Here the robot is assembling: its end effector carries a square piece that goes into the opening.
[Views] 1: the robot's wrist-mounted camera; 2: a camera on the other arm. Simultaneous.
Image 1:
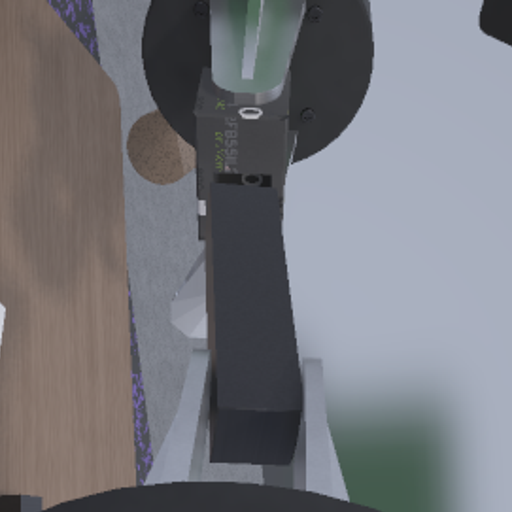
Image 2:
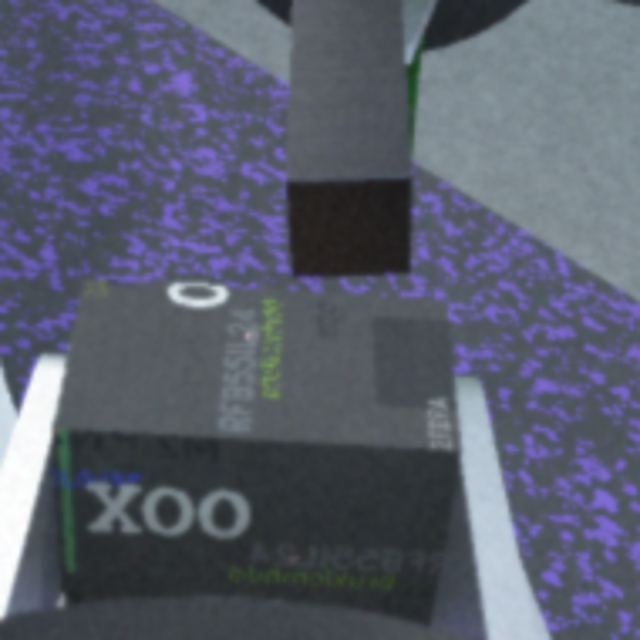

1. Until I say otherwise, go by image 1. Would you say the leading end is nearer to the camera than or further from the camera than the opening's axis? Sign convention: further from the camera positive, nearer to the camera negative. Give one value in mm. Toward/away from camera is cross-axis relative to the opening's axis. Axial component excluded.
-15.9

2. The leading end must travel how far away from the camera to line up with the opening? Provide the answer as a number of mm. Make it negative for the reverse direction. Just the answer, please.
15.9

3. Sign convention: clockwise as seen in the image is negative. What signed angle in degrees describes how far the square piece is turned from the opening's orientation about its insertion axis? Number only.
-6

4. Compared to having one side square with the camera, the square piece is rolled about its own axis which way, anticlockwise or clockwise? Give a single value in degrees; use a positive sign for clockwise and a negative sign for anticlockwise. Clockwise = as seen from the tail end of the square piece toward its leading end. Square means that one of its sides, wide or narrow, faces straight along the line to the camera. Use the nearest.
10

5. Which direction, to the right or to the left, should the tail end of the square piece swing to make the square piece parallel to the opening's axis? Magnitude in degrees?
left, 6°

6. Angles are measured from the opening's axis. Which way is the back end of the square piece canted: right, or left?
It's canted right.
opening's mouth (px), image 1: (241, 200)
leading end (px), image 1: (239, 213)
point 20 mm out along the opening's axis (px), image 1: (236, 241)
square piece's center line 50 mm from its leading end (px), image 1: (249, 353)
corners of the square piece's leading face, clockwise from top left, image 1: (210, 181), (276, 187), (267, 243), (204, 238)
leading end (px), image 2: (350, 229)
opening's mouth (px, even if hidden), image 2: (215, 371)
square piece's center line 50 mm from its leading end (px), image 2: (347, 29)
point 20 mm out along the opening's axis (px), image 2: (224, 276)
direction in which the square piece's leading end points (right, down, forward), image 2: [-0.05, 0.75, -0.66]
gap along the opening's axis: 30.6 mm
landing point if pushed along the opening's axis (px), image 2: (353, 368)
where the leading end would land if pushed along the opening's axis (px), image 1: (247, 148)

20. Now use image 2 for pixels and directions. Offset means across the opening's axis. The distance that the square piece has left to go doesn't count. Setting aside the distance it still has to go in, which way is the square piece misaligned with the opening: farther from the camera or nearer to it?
Nearer

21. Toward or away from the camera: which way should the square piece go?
Away from the camera
